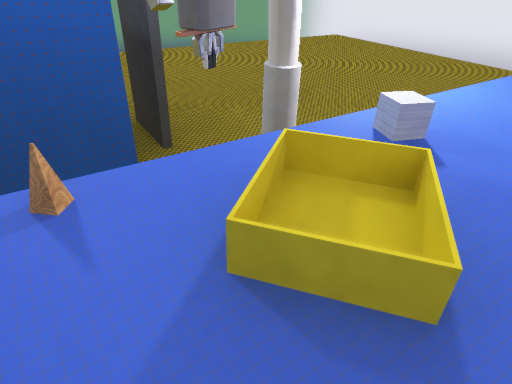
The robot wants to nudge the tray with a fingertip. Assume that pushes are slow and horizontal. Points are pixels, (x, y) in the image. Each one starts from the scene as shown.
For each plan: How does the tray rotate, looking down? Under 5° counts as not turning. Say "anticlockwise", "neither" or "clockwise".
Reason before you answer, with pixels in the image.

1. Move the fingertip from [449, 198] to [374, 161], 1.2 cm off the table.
Center of mass: [340, 210]
Looking along the push, its line passes 12.0 cm right of the center of mass.
Pushing on the right turns it counterclockwise.
Answer: anticlockwise

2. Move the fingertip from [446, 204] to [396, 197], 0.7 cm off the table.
Center of mass: [340, 210]
Looking along the push, its line passes 5.6 cm right of the center of mass.
Pushing on the right turns it counterclockwise.
Answer: anticlockwise
